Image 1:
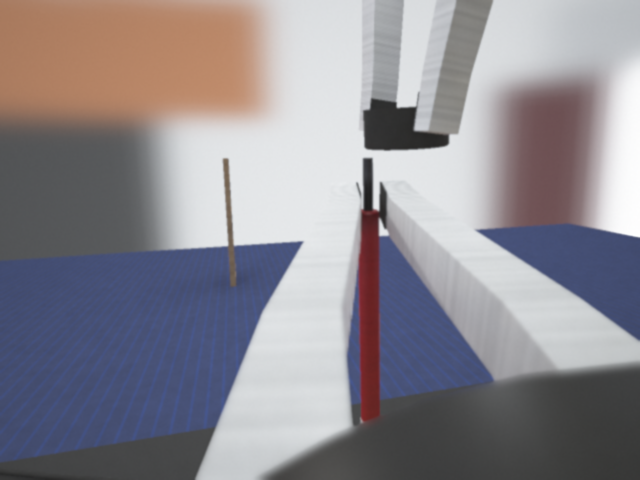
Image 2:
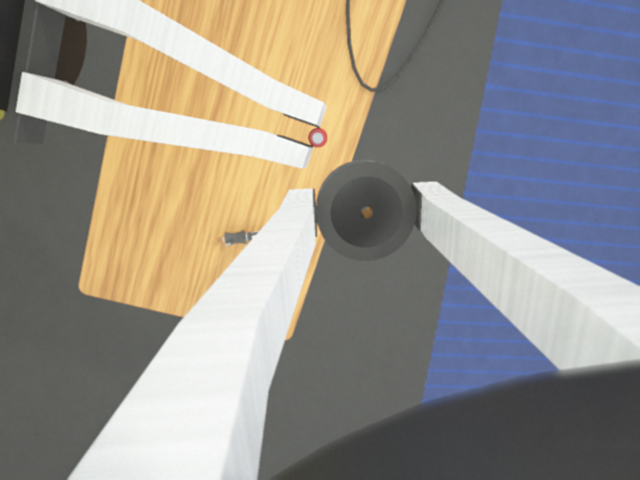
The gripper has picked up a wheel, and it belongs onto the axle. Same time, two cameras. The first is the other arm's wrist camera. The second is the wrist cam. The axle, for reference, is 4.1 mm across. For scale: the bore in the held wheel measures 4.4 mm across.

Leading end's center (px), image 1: (405, 147)
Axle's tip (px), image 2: (317, 138)
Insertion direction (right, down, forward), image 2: [-0.03, -0.23, 0.97]
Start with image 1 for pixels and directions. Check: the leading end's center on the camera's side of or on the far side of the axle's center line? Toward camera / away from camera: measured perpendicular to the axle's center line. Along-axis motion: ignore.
Far side
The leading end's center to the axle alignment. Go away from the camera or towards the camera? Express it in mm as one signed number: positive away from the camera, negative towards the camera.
-27.9
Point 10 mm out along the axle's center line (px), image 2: (317, 138)
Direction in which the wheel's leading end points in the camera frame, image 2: [-0.03, -0.21, 0.98]
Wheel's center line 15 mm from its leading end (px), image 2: (366, 212)
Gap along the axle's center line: 1.8 mm
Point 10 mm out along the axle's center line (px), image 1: (367, 130)
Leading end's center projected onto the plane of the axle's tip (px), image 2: (361, 204)
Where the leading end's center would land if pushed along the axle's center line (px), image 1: (405, 151)
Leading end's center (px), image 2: (361, 205)
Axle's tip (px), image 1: (367, 157)
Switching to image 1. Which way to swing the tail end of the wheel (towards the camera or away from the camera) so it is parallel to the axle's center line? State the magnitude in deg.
0°
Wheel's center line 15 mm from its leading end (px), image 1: (405, 111)
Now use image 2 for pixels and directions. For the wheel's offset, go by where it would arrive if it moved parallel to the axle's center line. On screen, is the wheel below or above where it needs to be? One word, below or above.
below
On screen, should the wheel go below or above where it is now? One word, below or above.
above
